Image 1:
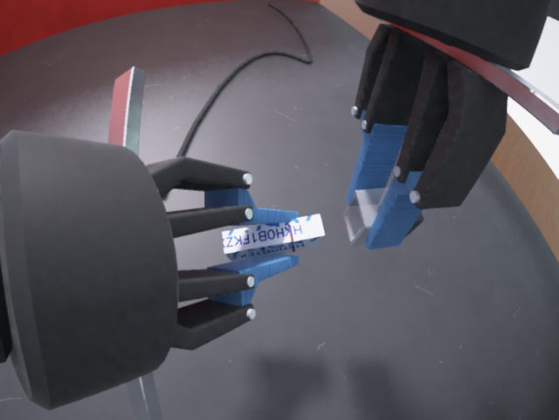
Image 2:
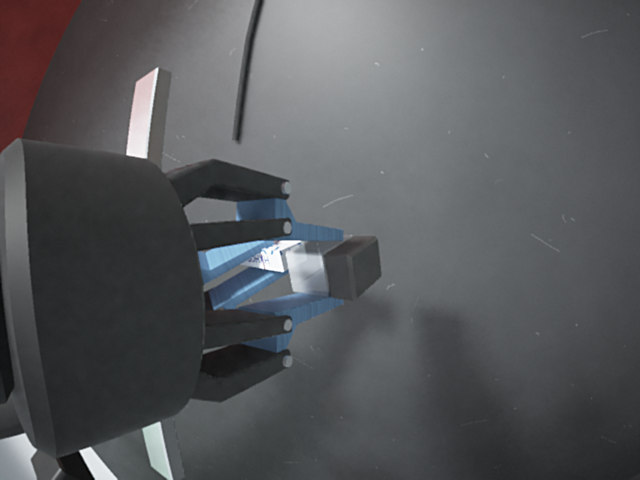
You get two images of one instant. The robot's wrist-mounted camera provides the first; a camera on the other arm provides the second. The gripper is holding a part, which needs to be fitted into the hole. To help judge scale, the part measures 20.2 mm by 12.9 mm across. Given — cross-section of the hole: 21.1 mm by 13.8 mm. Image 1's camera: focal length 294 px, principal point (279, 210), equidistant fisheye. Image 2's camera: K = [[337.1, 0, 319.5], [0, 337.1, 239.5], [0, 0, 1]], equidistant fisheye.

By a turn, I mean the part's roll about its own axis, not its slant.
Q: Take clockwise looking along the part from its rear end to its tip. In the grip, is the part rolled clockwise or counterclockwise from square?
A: counterclockwise
